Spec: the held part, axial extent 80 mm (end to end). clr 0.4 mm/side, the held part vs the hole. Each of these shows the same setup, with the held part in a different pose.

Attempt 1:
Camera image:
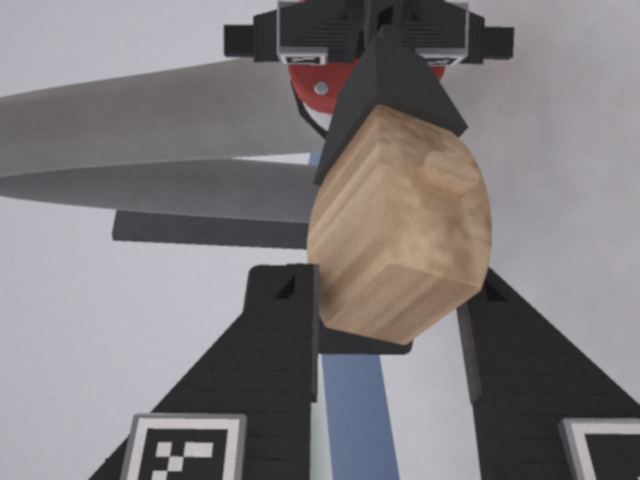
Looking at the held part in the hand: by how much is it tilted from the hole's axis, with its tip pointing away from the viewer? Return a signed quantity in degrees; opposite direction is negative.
0
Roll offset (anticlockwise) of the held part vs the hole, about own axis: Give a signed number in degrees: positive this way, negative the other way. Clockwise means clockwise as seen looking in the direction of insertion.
-25
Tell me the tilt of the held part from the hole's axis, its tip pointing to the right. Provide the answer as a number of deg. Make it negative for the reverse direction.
0
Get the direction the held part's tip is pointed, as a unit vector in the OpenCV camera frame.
[0.01, -0.81, 0.59]
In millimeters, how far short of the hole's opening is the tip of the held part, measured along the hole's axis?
4.6 mm

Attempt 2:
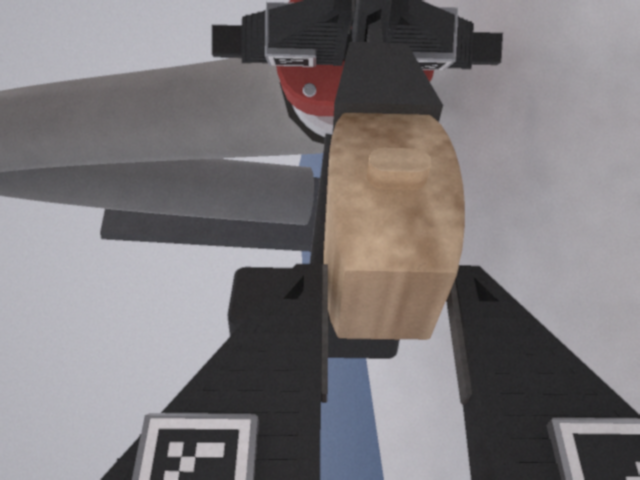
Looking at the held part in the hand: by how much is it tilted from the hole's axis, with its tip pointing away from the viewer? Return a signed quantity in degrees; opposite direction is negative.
0
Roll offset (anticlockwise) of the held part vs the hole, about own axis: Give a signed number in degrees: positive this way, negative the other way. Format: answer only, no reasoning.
0
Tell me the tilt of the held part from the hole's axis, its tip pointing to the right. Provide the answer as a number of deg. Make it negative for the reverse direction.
0
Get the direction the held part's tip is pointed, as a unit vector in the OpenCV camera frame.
[0.01, -0.81, 0.59]
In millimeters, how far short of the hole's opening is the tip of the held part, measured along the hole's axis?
3.3 mm

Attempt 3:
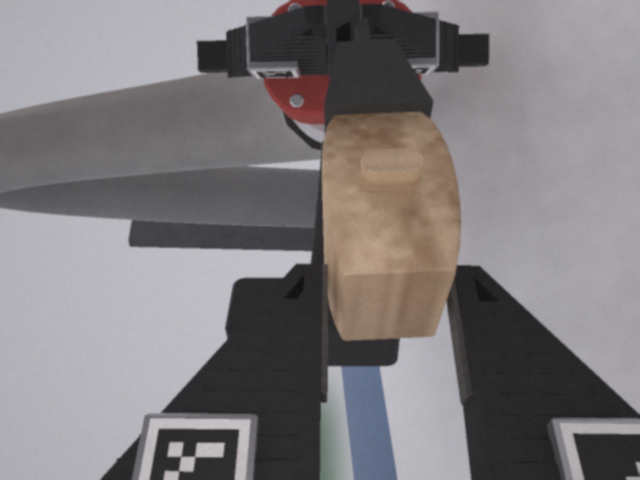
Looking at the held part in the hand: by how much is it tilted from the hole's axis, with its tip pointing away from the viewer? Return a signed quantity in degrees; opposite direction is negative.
-1
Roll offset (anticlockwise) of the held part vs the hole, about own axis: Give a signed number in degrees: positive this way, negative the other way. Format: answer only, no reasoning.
-1
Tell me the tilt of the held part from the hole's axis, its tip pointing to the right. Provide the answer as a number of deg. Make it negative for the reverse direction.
-3
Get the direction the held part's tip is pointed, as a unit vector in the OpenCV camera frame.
[-0.03, -0.81, 0.58]
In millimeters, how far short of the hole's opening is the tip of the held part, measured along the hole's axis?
0.3 mm

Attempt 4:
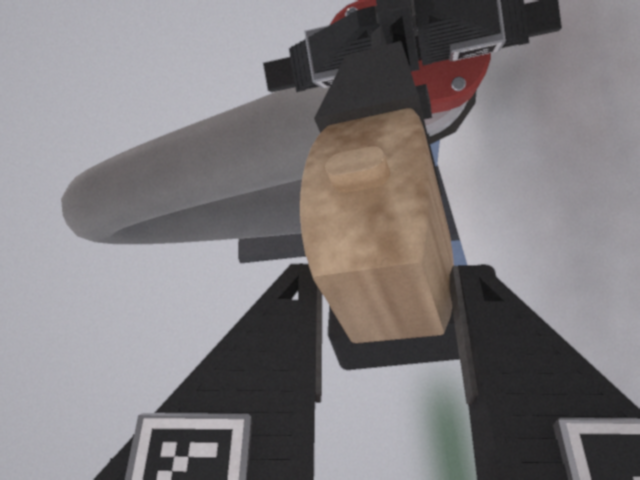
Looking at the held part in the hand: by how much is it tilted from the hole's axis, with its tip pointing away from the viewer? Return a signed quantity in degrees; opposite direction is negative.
+2
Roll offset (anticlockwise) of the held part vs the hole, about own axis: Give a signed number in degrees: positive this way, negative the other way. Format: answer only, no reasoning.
+4
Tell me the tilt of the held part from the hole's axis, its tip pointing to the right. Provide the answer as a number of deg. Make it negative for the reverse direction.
+3
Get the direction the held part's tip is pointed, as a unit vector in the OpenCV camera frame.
[0.07, -0.79, 0.61]
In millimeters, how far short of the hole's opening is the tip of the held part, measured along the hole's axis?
0.6 mm

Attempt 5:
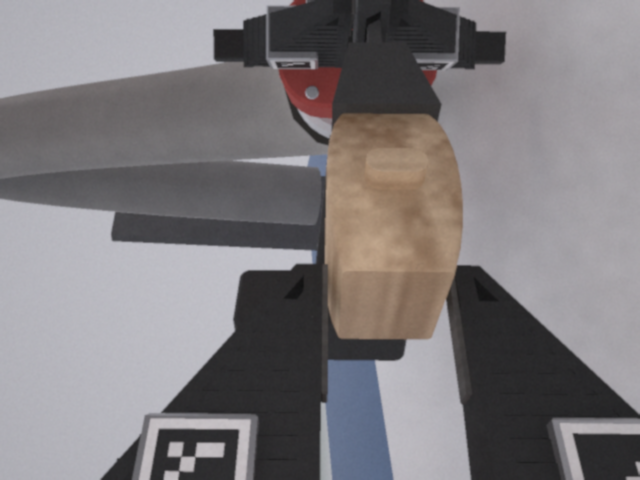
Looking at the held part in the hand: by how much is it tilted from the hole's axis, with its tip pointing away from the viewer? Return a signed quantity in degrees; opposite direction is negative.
0
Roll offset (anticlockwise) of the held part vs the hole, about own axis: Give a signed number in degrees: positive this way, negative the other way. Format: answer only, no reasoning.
0
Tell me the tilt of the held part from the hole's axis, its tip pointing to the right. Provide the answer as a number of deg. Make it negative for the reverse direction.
0
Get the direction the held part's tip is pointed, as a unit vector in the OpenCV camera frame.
[0.01, -0.81, 0.59]
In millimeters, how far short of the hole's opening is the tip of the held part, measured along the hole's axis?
2.1 mm

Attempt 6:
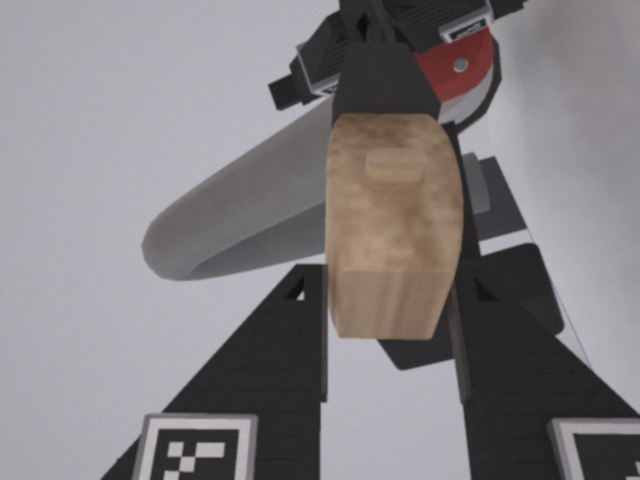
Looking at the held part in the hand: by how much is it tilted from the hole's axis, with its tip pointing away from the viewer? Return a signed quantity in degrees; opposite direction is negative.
-1
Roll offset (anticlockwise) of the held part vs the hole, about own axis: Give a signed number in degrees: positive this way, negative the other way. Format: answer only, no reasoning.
-28
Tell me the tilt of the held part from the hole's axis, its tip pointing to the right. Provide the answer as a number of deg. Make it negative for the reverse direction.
+2
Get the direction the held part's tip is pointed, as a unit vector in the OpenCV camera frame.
[0.01, -0.81, 0.59]
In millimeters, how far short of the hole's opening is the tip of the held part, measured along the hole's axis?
2.0 mm

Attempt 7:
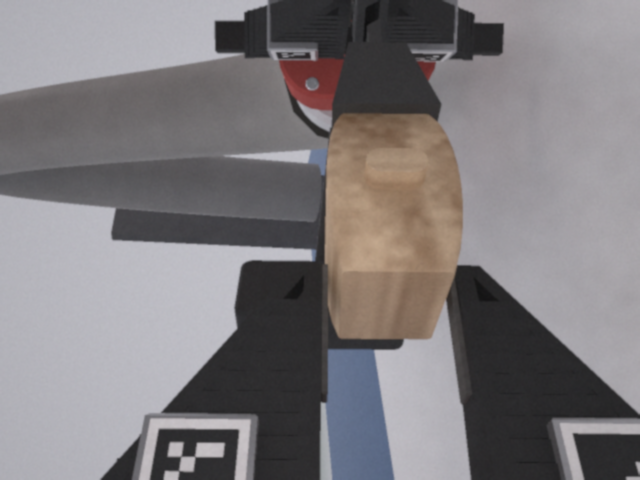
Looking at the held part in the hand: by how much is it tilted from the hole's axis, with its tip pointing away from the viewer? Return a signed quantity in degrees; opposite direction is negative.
0
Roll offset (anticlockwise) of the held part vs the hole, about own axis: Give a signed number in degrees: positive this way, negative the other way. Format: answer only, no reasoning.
0
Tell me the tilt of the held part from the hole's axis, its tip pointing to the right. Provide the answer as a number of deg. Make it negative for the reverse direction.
0
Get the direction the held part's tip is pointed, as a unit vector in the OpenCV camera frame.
[0.01, -0.81, 0.59]
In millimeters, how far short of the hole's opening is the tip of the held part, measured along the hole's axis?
6.7 mm

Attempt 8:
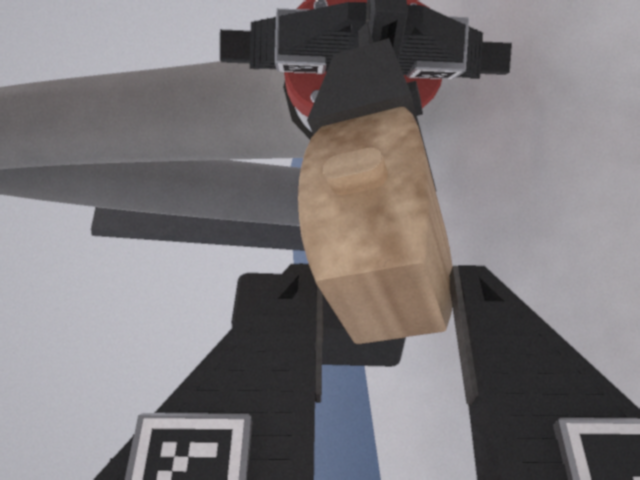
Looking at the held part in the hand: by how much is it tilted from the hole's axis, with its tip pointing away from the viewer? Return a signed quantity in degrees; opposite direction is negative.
+1
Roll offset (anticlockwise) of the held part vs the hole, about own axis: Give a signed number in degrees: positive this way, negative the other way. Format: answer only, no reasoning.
+21
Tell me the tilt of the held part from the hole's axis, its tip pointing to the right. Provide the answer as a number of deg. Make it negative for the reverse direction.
0
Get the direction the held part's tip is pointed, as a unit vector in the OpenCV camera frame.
[0.01, -0.80, 0.60]
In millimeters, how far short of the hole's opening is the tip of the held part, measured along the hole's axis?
0.2 mm
